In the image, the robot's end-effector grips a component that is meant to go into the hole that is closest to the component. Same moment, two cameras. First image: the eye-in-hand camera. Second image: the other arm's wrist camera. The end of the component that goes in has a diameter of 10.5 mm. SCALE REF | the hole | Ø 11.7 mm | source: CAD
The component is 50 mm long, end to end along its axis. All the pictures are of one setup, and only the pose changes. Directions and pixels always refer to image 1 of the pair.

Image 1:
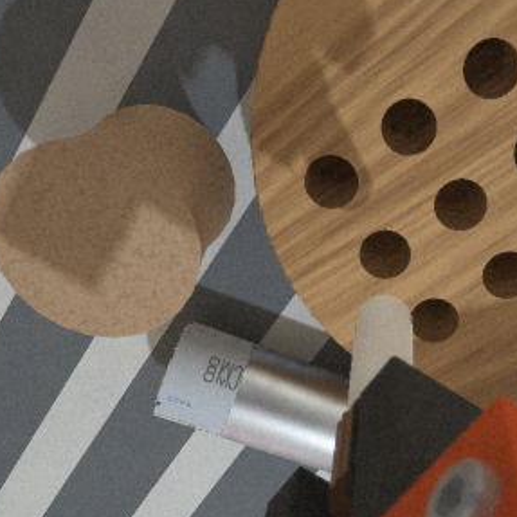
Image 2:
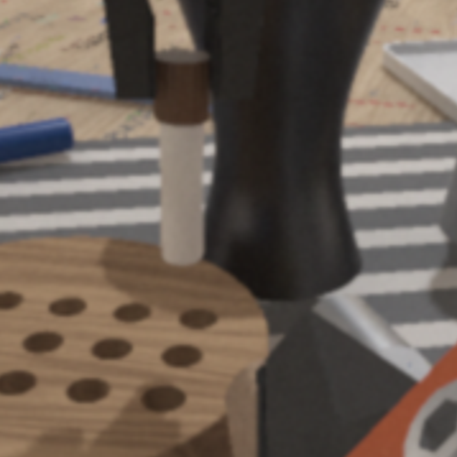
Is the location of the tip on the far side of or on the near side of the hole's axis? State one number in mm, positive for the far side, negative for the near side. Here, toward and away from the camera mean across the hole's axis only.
1.4

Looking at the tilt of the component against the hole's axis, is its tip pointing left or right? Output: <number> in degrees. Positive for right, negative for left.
1

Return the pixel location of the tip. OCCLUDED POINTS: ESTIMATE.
(384, 318)

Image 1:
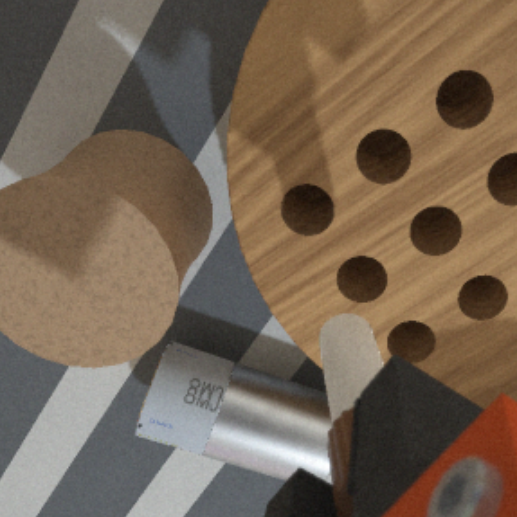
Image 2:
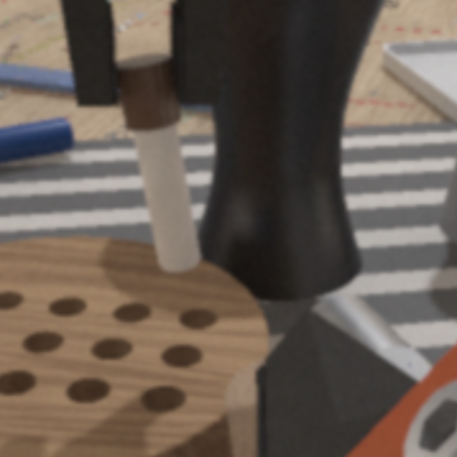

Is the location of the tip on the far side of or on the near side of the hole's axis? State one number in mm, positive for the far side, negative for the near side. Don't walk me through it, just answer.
-1.4

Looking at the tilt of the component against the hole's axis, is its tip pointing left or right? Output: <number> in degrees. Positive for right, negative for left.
-7

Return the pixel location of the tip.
(345, 336)
